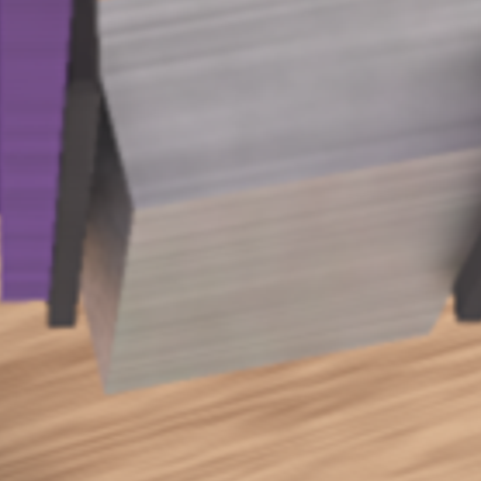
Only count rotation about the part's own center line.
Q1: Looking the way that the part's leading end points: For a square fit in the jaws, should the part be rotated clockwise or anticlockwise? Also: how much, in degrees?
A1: Clockwise, 11°
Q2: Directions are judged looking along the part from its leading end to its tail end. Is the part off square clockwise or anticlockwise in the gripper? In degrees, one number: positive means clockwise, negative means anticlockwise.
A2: +11
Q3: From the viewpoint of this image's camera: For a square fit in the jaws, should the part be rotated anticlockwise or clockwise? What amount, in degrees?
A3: Clockwise, 11°
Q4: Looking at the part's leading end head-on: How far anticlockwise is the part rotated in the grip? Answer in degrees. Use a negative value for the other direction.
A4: -11
